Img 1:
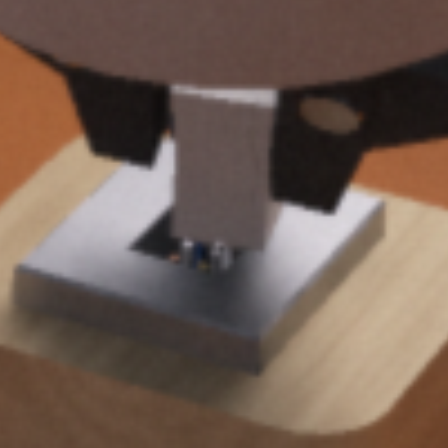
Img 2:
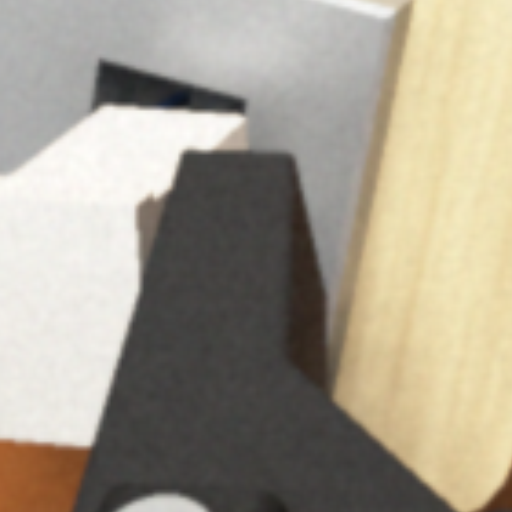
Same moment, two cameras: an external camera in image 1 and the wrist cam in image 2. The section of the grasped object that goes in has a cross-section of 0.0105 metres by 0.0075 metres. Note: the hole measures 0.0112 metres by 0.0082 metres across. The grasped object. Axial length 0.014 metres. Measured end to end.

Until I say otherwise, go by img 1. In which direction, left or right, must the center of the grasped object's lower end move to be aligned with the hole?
left
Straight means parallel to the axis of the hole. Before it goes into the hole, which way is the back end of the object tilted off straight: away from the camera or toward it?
The back end is tilted 3.1° toward the camera.
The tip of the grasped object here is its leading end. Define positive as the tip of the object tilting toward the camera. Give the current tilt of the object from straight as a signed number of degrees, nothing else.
-3.1
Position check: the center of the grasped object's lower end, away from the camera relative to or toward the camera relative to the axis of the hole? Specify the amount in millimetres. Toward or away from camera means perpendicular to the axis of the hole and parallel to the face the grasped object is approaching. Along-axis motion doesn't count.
1.0 mm toward
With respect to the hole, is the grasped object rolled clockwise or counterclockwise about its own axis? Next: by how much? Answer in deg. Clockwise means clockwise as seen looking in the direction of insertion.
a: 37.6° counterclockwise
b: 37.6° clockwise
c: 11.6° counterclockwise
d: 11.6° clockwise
c
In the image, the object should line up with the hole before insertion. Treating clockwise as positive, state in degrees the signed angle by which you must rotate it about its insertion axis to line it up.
+11.6°
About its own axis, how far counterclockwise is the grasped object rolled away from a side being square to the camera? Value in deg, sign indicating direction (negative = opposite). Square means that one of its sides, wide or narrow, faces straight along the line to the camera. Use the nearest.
-12.2
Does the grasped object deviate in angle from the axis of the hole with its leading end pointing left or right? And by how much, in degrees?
0.5° right
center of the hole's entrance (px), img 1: (202, 231)
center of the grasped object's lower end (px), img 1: (233, 212)
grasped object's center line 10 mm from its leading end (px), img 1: (238, 105)
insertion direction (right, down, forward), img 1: [-0.03, 0.83, 0.55]
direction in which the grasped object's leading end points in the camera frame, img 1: [-0.01, 0.80, 0.59]
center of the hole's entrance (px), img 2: (155, 177)
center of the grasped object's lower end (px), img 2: (182, 205)
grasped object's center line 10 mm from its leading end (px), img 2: (97, 286)
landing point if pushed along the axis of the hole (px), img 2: (201, 190)
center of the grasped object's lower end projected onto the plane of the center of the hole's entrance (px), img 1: (231, 239)
